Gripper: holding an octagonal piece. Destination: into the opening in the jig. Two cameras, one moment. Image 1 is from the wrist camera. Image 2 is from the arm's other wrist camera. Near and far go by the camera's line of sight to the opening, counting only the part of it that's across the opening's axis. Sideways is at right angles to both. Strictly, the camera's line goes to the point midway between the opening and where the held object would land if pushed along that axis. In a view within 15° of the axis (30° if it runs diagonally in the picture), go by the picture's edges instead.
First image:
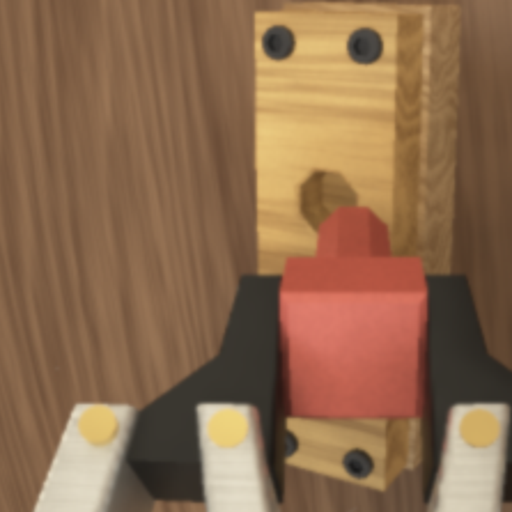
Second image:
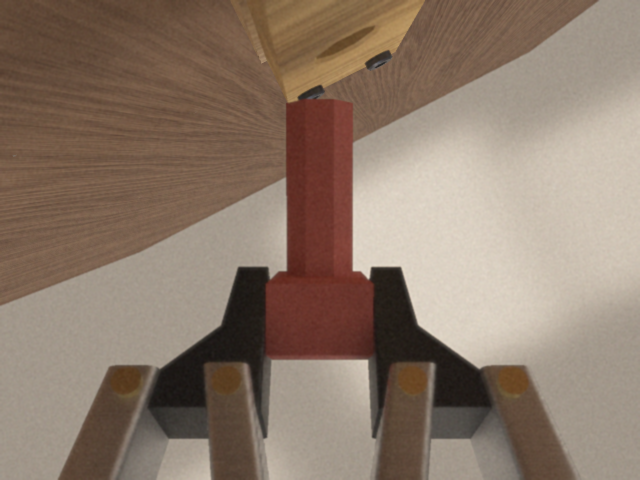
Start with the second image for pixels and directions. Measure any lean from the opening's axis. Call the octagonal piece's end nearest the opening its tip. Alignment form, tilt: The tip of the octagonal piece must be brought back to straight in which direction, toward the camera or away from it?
The tip must be brought back 6.7° toward the camera.
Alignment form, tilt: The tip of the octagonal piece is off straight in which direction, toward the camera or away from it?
The tip is off straight by 6.7° away from the camera.
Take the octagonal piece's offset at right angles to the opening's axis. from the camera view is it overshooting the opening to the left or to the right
to the left
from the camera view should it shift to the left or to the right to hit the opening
to the right
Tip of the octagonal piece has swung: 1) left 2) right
2
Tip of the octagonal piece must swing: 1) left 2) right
1
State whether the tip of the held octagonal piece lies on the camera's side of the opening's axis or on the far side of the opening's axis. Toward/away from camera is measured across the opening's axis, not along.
Camera's side
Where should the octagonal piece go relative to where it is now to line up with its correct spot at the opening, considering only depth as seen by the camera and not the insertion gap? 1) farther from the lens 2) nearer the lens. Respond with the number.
1
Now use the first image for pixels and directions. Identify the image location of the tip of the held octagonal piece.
[353, 239]
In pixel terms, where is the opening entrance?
[325, 204]
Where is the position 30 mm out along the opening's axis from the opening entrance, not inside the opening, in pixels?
[232, 247]
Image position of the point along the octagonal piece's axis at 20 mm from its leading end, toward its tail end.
[353, 285]
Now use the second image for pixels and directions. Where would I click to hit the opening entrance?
[347, 44]
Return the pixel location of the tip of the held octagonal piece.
[319, 105]
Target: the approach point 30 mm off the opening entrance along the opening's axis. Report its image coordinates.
[419, 192]
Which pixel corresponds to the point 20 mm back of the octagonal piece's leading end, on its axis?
[319, 217]
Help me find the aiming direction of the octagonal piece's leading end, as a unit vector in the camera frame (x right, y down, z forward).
[0.00, -1.00, -0.03]
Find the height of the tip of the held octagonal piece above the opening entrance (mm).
7.9 mm
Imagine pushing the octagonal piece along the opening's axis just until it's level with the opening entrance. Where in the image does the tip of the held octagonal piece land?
[299, 65]
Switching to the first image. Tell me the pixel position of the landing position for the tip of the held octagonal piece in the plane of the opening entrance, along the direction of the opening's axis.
[373, 228]
